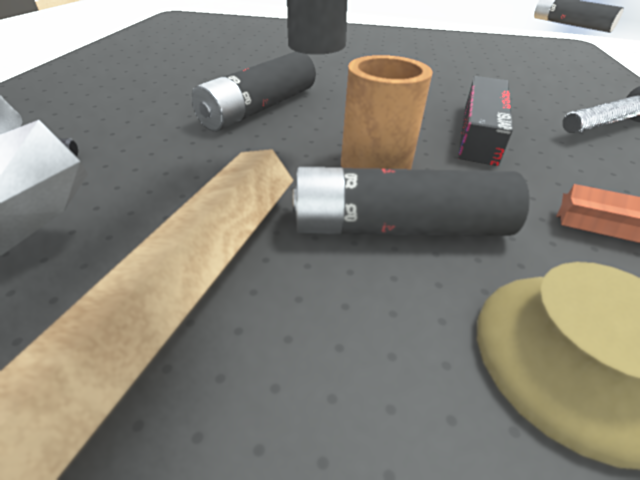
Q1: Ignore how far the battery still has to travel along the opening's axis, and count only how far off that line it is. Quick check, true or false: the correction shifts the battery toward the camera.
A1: True
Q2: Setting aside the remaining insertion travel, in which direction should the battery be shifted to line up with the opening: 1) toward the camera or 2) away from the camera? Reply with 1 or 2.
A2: 1
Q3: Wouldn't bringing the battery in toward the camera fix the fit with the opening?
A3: Yes
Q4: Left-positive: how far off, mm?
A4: 26.7 mm
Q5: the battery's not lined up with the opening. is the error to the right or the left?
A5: to the left
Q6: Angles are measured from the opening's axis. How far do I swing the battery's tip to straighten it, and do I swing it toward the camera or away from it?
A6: 2°, toward the camera
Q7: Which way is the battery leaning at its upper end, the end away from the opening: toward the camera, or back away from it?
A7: Toward the camera
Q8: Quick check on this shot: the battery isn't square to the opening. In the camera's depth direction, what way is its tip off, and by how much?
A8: Away from the camera, 2°
